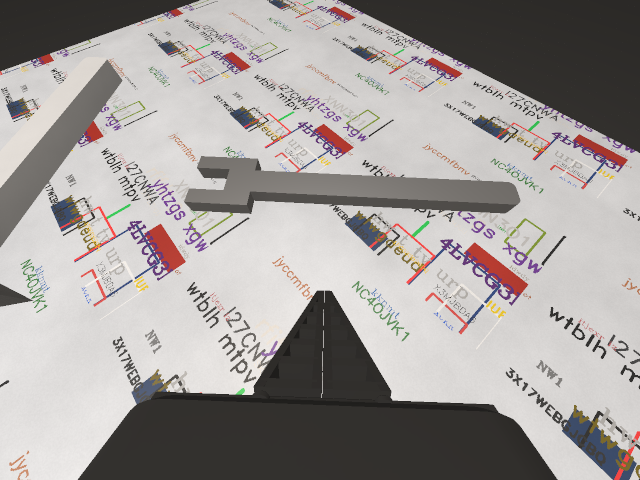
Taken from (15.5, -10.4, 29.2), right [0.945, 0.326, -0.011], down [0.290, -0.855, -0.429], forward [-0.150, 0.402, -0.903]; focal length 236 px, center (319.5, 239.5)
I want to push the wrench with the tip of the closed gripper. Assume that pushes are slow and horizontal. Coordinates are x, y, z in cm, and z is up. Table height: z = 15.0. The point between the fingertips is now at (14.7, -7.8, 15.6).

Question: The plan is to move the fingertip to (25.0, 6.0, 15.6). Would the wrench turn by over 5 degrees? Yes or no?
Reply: Yes

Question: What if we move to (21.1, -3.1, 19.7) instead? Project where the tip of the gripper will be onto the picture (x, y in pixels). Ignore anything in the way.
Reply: (492, 227)
